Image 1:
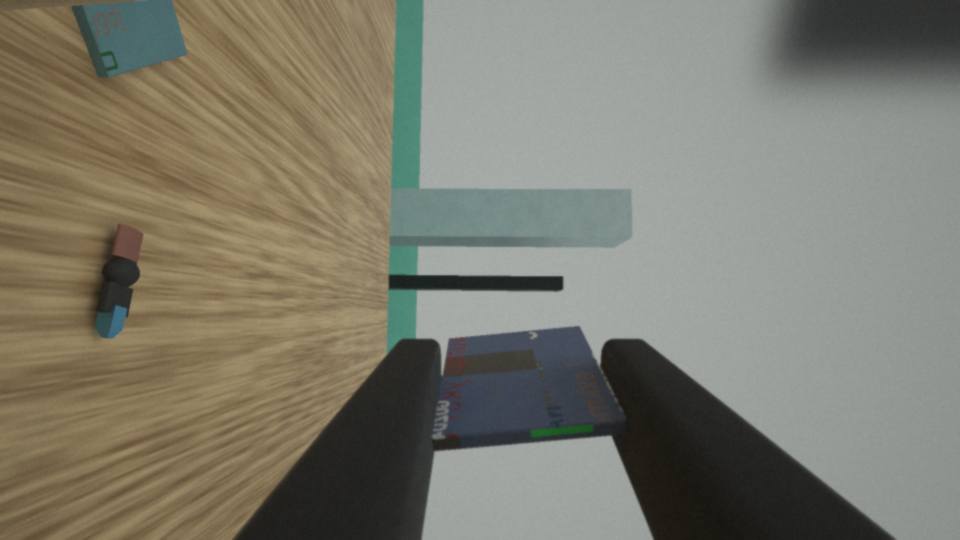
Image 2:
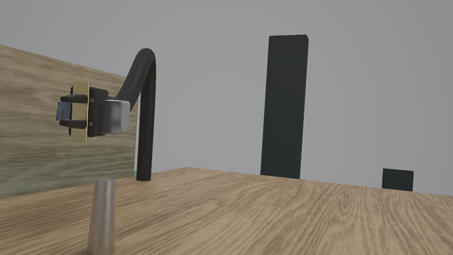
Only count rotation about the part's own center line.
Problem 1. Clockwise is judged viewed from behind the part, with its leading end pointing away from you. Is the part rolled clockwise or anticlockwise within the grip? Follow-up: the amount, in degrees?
6° anticlockwise
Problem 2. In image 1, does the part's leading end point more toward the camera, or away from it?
Away
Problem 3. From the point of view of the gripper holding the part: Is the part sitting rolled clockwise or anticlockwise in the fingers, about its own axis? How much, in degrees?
6° anticlockwise
